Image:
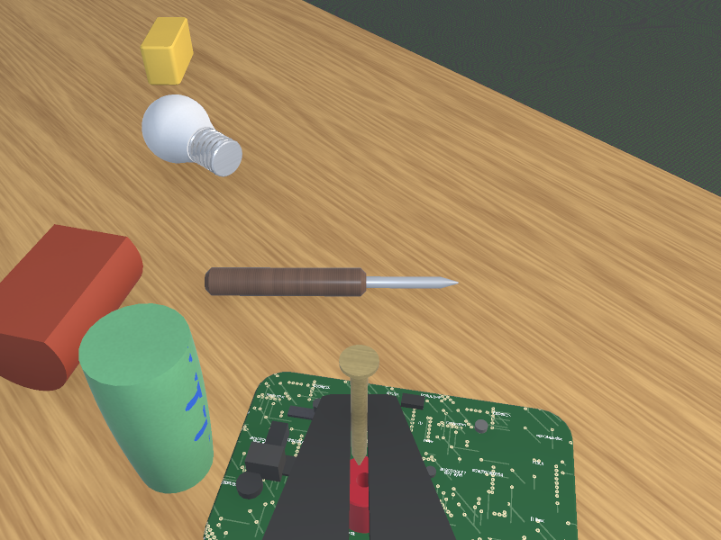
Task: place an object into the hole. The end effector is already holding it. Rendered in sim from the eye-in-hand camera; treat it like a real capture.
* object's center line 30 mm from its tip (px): (359, 388)
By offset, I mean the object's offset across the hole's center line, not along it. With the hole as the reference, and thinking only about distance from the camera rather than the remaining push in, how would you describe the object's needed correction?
Further from the camera
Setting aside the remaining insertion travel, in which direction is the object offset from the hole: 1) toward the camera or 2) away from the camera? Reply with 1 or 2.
1
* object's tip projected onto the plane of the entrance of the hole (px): (359, 487)
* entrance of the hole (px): (364, 479)
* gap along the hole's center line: 11 mm
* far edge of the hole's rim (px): (364, 472)
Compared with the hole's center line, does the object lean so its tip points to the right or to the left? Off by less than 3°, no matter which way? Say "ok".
ok
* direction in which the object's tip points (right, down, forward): [0.00, 0.73, 0.68]
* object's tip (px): (359, 464)
